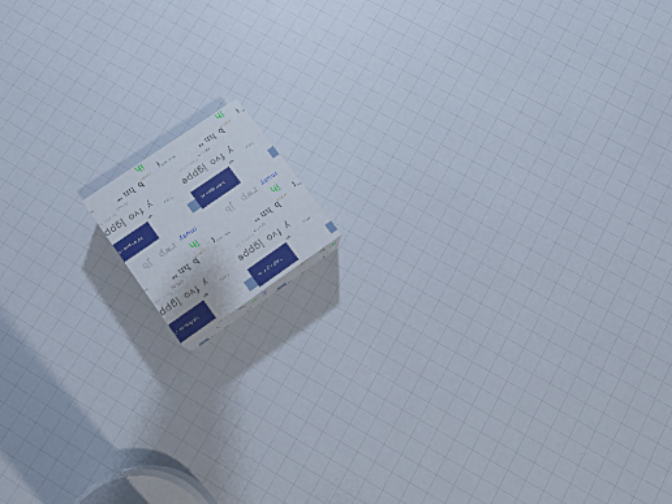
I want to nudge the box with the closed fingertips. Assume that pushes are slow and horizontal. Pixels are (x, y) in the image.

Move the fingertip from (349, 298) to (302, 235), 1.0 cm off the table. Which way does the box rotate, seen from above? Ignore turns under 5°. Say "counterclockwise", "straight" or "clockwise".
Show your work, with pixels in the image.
In the image, it goes mostly up.
The center of mass is at (214, 225).
The push's line passes right of the center of mass.
Pushing up, right of the center of mass, turns it counterclockwise.
Answer: counterclockwise
